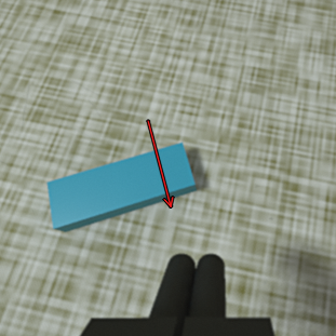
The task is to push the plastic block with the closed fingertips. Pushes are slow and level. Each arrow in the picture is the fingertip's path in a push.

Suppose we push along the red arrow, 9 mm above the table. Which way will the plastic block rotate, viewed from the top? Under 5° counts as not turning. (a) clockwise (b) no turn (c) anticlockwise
a
